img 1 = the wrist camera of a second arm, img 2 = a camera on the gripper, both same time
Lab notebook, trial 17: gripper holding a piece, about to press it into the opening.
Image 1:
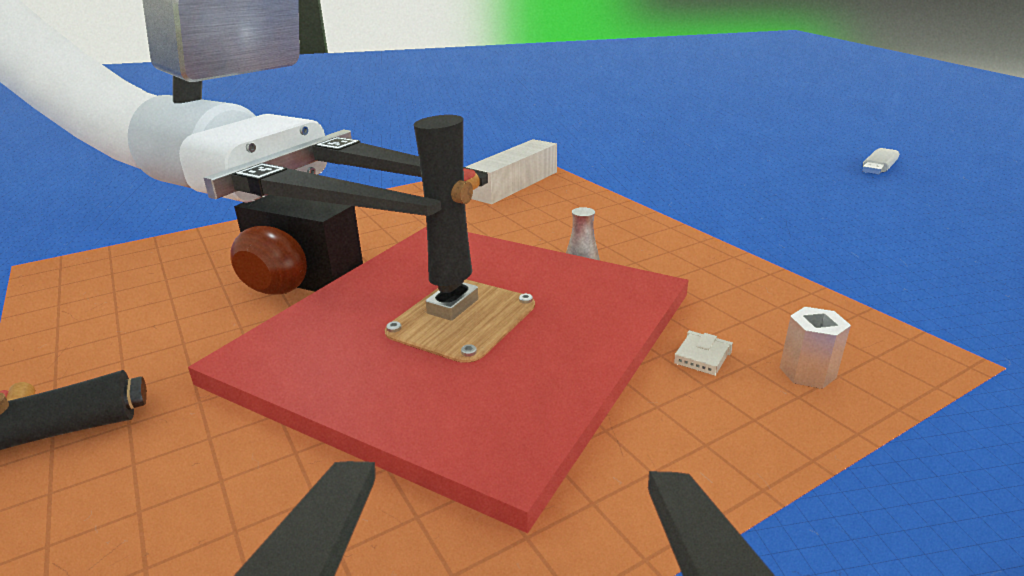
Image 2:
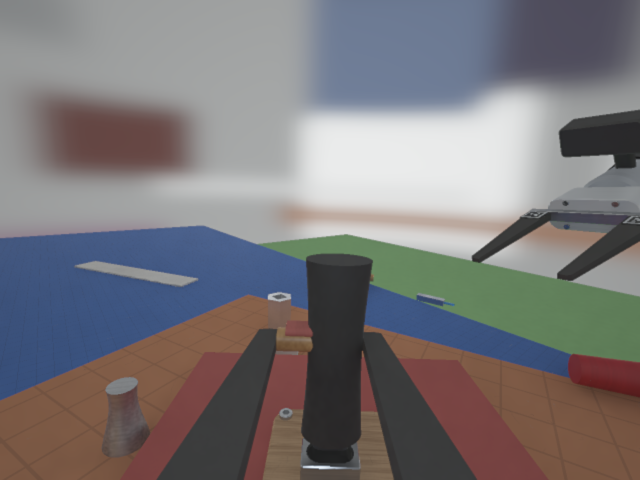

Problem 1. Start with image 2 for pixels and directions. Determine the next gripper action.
It's lined up and straight, so slide it straight in.
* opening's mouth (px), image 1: (452, 292)
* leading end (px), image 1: (451, 285)
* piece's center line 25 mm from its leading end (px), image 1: (447, 235)
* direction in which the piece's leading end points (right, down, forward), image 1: [0.02, 0.88, 0.48]
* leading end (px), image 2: (330, 443)
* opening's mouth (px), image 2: (330, 451)
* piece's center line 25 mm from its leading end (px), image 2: (333, 386)
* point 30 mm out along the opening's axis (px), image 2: (333, 383)
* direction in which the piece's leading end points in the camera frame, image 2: [-0.04, 0.98, 0.18]
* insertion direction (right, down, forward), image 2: [-0.04, 0.98, 0.18]
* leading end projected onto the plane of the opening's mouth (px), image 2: (330, 451)
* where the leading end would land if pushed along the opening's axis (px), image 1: (452, 292)
